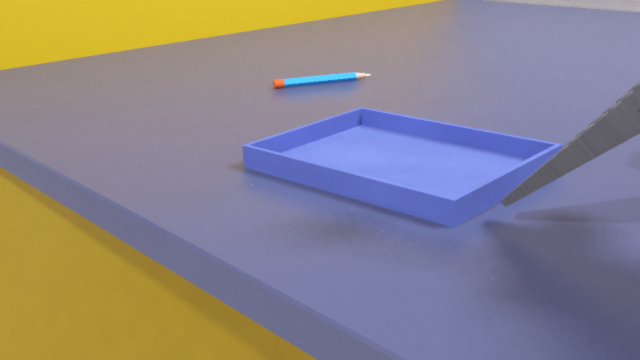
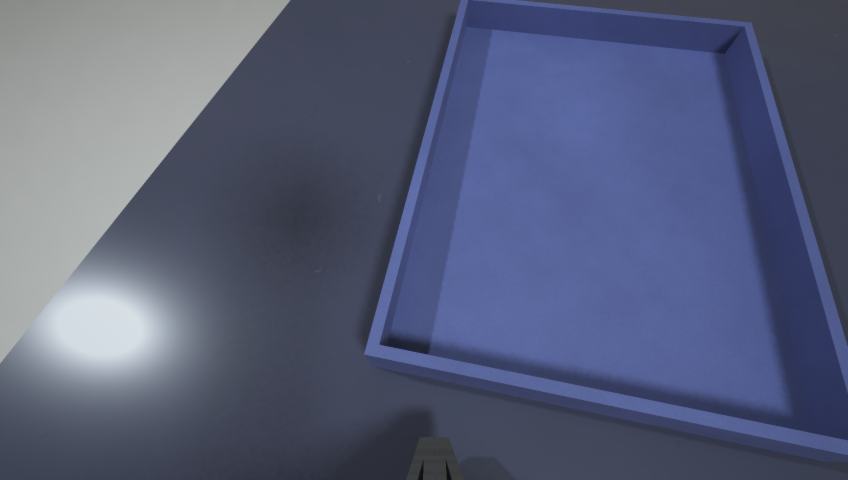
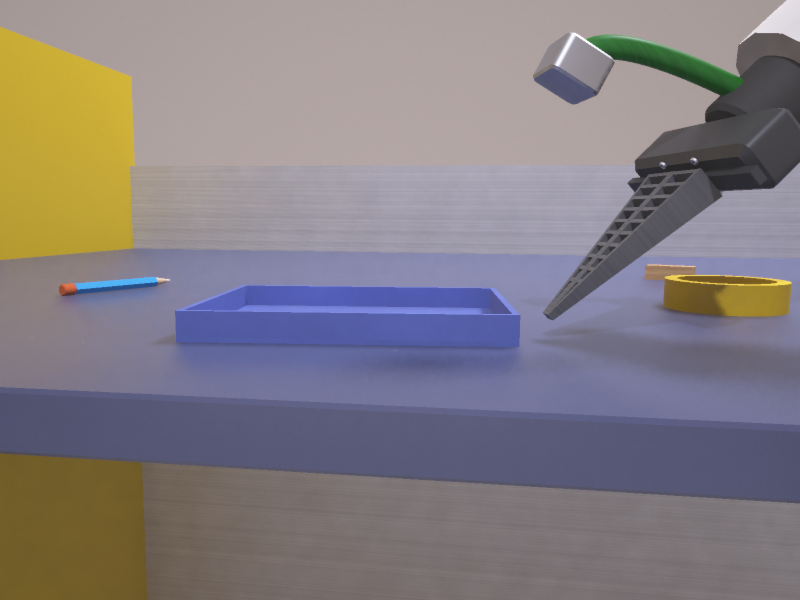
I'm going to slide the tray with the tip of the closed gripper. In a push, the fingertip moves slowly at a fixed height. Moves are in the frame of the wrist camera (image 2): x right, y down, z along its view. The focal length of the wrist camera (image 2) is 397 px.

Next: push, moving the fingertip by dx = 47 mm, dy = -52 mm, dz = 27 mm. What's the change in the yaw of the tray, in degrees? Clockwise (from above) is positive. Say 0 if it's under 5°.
0

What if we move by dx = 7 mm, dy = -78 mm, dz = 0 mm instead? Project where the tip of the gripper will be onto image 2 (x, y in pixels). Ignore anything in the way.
[458, 184]

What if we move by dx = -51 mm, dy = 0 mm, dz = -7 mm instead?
[254, 456]
